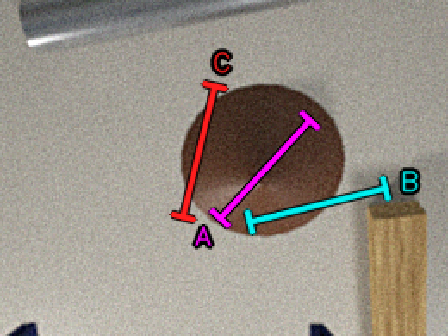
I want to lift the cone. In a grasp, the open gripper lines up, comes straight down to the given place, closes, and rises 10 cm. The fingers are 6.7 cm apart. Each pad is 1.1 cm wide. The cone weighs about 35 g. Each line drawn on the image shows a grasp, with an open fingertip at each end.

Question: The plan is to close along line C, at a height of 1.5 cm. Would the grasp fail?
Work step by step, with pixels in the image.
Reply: Open fingertips: (183, 216) and (214, 86)
Way in: clear.
Between the pads: nothing. They close 0.8 cm short of it.
Answer: Yes
